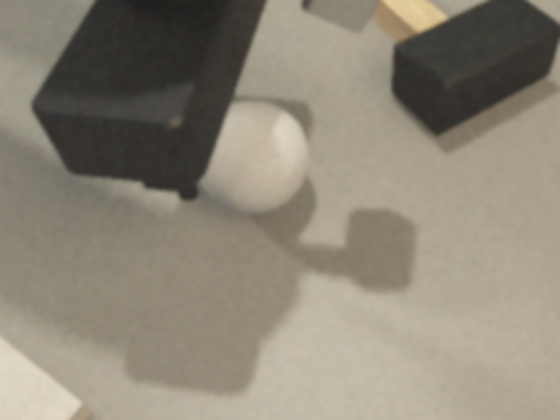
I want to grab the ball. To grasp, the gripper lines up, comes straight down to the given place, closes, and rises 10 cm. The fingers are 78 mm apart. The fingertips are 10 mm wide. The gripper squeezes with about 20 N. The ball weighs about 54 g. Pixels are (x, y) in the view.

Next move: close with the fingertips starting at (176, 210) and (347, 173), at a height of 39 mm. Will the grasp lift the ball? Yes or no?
No
